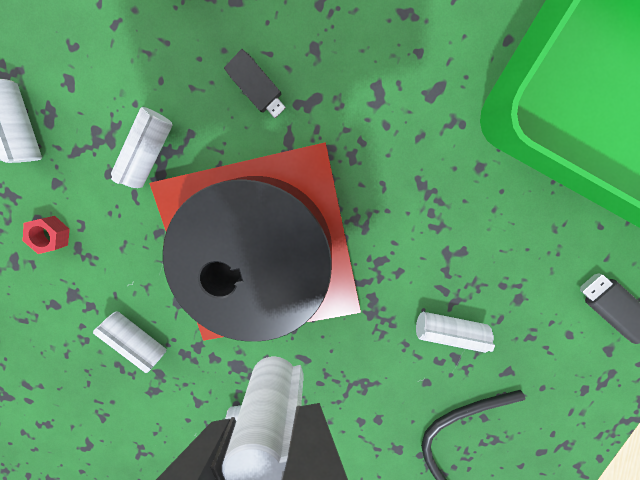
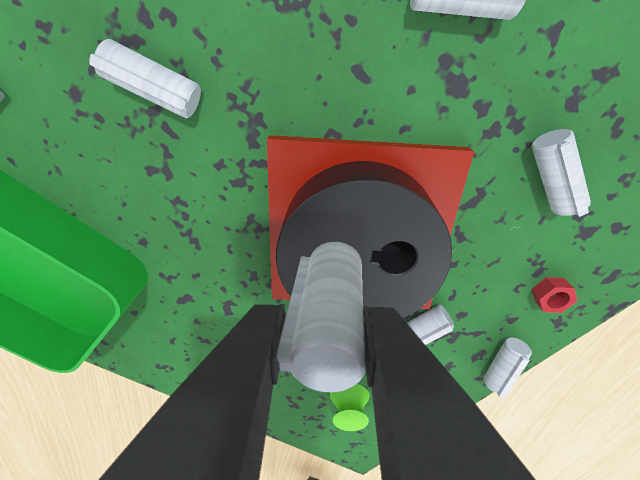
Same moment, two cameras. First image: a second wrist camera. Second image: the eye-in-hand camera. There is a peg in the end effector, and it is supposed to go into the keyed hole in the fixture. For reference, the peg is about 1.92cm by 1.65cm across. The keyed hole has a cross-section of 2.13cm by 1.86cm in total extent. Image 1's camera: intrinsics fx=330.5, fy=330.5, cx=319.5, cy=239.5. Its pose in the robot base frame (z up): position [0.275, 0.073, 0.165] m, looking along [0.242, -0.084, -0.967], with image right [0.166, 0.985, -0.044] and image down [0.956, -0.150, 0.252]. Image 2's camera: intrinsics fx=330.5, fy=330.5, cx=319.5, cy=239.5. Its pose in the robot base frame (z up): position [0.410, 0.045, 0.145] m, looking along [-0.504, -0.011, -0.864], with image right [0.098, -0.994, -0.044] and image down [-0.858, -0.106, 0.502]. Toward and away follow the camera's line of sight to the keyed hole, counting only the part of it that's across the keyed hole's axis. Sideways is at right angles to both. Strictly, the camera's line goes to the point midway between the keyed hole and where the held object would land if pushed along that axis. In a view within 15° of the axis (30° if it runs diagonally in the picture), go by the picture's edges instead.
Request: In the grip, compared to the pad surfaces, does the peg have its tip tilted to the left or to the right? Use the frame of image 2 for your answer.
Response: Right

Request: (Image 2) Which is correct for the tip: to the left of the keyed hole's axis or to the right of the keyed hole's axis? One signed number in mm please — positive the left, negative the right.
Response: 23.3

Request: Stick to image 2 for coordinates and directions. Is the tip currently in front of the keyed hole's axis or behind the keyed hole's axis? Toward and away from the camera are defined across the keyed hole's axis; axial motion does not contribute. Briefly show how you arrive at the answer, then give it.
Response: Image 2: tip at x=335, y=262, keyed hole at x=397, y=259
Image 1: tip at x=274, y=374, keyed hole at x=217, y=280
Let g be the gap along the axis, d the offset away from image 2's camera, and s the offset to the right in image 2
s ≈ -23.3 mm
In image 2 it looks -3.8 mm out along the axis: 0.57 g + 0.82 d + 0.1 s = -3.8
In image 1 it looks 12.7 mm out along the axis: 0.48 g - 0.28 d + 0.83 s = 12.7
Solving: g = 46.7 mm, d = -34.3 mm
Final answer: In front

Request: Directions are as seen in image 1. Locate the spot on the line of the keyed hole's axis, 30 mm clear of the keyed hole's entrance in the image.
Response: x=192, y=306

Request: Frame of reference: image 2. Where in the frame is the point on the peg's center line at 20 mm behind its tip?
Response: x=331, y=305

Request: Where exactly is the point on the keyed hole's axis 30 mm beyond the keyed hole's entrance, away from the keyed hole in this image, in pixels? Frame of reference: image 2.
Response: x=409, y=300

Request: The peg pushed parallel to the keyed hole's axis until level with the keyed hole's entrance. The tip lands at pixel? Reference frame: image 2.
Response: x=335, y=203

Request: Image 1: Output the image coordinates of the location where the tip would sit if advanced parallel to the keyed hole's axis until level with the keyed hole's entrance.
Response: x=290, y=316
